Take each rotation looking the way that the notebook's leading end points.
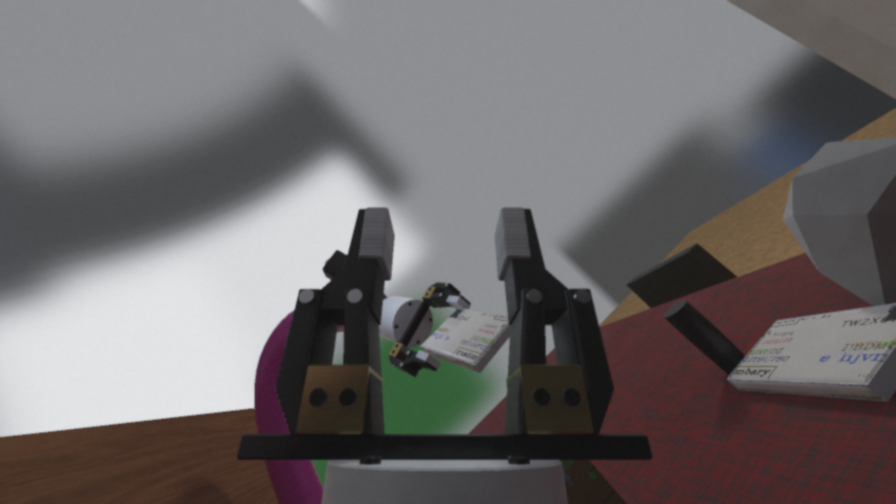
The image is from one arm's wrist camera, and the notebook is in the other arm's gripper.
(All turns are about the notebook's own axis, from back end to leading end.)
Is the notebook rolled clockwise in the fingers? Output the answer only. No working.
no
